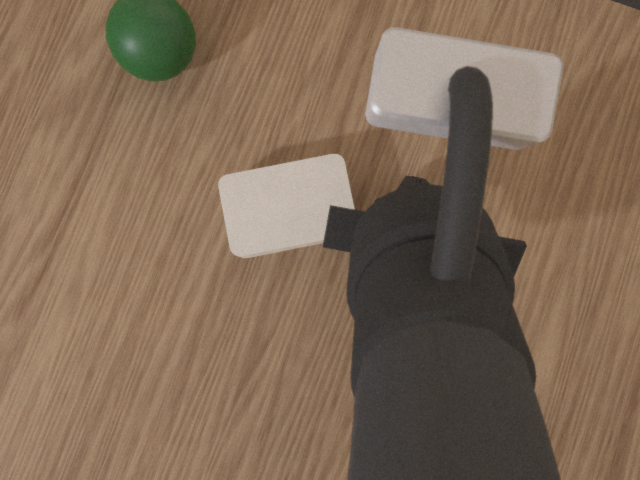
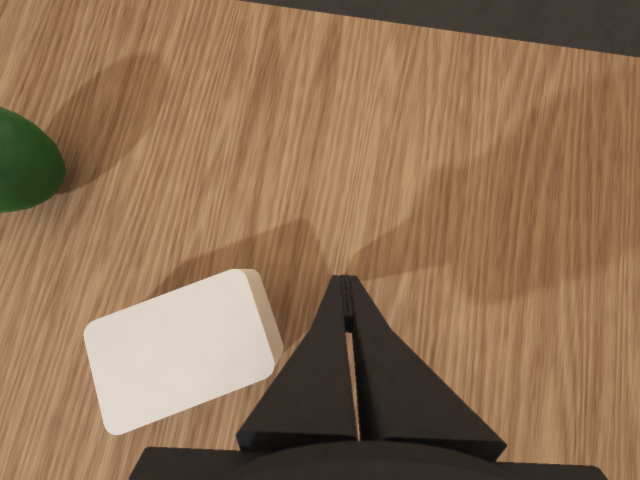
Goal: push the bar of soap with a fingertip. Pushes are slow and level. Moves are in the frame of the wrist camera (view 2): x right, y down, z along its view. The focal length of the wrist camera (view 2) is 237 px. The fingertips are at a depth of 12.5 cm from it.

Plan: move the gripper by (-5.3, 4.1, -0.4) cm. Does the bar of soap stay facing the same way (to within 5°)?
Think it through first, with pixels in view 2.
The push goes from (343, 282) to (241, 363).
In view 2, it goes mostly left.
The center of mass is at (191, 341). Projected to the push's height, it's at (197, 338).
The push's line passes below the center of mass.
Pushing left, below the center of mass, turns it clockwise.
Answer: No
